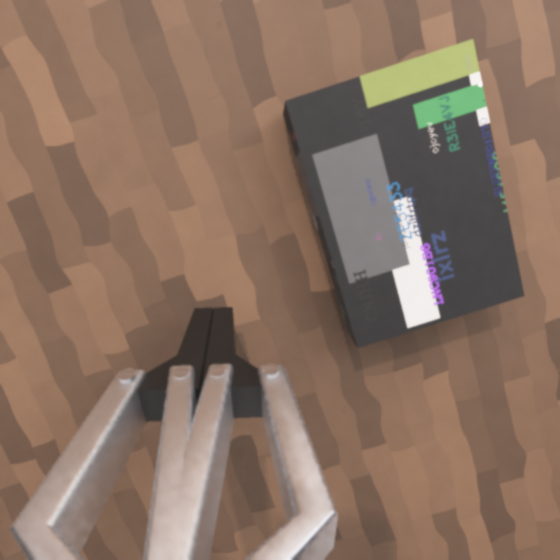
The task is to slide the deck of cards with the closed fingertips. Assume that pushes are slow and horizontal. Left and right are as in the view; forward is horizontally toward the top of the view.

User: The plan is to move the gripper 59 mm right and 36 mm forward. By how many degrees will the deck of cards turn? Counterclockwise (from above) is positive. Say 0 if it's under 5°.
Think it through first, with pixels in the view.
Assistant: The push goes from (215, 321) to (376, 222).
In the view, it goes mostly right.
The center of mass is at (402, 204).
The push's line passes through the center of mass.
Pushing right, through the center of mass, slides it with almost no turn.
Answer: 0

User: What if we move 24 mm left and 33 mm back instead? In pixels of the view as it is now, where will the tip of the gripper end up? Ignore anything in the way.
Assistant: (155, 406)
